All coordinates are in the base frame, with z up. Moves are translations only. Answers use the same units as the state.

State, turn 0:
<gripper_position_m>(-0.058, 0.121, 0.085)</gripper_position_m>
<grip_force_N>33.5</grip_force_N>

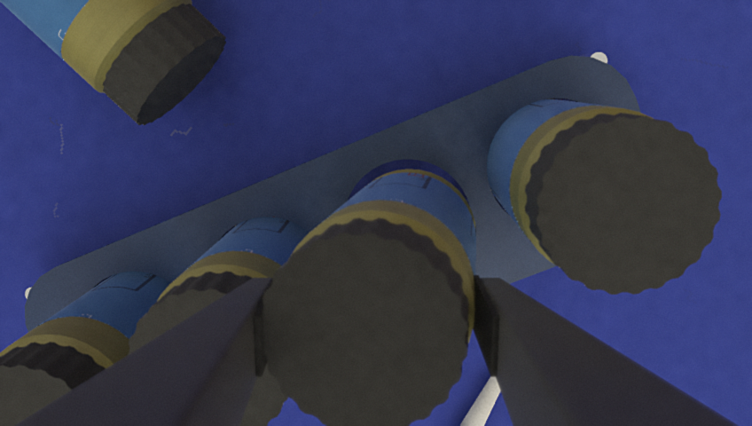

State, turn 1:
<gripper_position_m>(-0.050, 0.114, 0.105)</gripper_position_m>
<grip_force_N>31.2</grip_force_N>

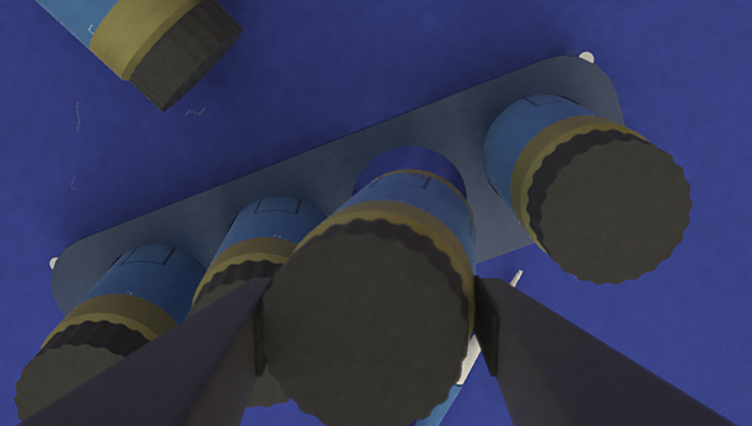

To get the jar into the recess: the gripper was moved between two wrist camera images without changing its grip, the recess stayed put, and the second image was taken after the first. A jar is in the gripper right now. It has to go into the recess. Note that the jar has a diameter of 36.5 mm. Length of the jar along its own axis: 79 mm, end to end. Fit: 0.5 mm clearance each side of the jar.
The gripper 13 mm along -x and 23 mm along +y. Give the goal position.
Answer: (-0.063, 0.137, 0.105)
